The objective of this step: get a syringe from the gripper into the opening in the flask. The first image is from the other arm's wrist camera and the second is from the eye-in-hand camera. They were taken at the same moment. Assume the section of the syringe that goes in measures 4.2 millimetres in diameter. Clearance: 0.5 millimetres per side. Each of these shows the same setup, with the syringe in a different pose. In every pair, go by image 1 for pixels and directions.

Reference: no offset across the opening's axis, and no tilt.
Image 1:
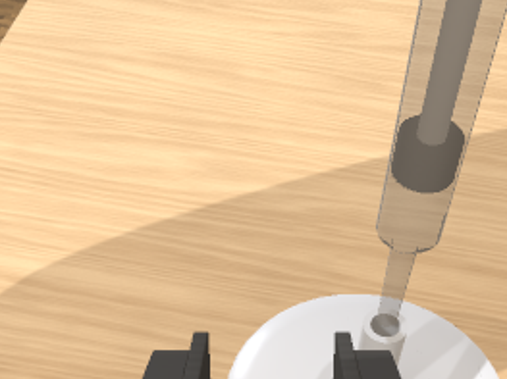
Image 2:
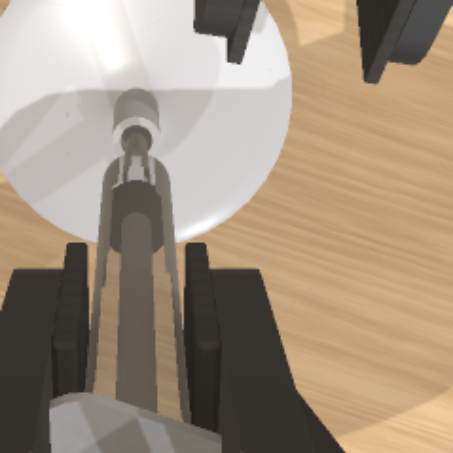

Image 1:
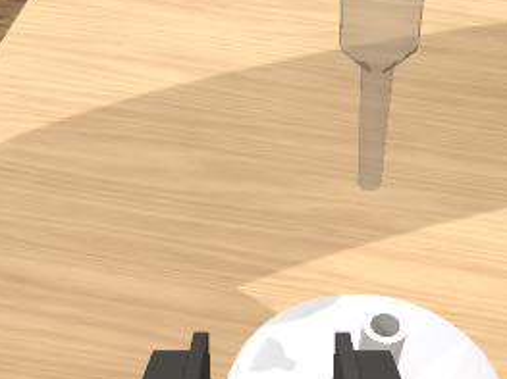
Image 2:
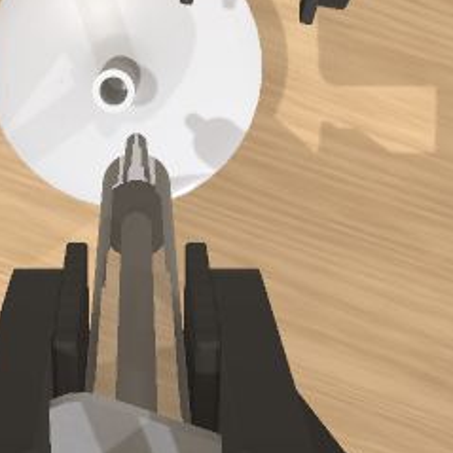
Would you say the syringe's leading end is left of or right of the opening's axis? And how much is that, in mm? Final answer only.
left, 7.1 mm
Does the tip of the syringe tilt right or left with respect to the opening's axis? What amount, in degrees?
right, 5°
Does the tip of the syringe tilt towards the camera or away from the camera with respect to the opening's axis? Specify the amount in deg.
towards, 3°
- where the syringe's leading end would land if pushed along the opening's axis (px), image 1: (347, 311)

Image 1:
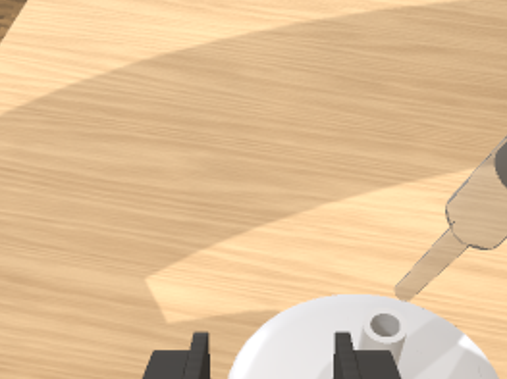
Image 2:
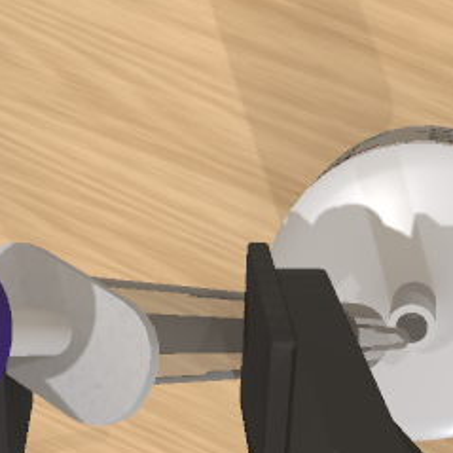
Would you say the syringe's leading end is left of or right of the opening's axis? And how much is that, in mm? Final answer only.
right, 1.6 mm
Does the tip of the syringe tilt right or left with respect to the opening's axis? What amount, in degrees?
left, 20°
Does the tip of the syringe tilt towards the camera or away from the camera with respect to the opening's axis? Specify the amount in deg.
away, 5°
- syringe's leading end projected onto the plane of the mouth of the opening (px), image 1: (395, 324)

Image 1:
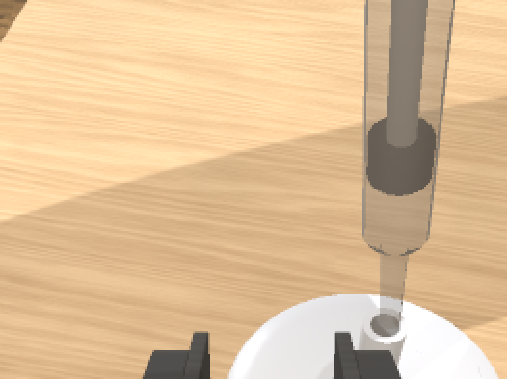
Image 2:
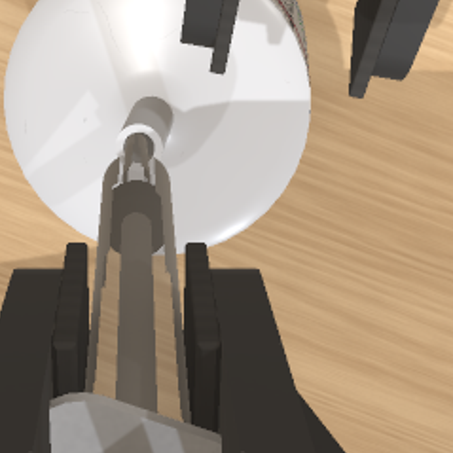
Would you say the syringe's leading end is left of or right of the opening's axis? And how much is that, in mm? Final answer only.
right, 0.7 mm
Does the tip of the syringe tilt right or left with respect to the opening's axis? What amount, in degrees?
right, 7°
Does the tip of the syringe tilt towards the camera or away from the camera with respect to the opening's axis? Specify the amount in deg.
away, 2°
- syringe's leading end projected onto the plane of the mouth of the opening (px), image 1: (387, 332)

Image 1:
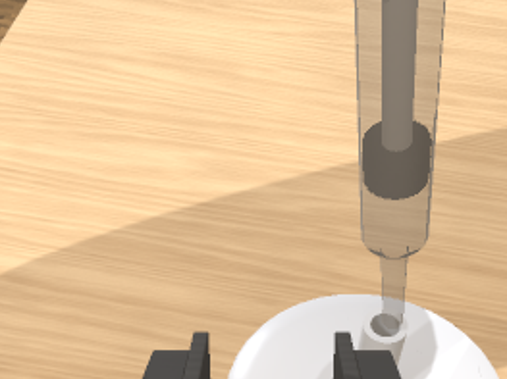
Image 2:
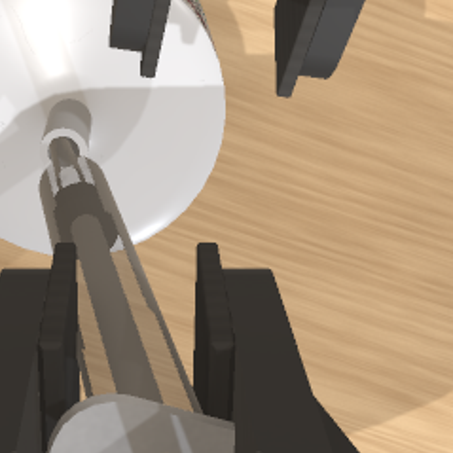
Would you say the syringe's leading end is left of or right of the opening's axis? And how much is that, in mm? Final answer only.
right, 1.1 mm
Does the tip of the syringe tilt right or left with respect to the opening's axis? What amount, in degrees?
right, 8°
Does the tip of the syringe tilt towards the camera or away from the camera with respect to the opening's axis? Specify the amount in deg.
away, 4°
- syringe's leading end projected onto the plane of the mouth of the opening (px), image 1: (389, 333)
